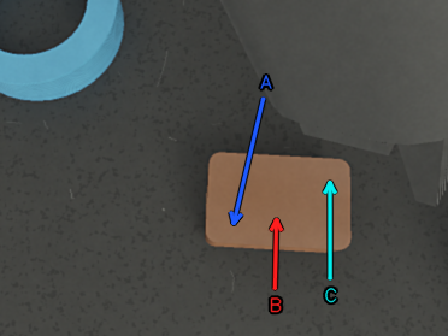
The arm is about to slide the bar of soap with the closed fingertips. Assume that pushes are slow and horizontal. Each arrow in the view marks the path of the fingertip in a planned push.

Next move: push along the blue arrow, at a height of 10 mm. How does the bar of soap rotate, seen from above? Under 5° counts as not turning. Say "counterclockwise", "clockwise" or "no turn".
counterclockwise
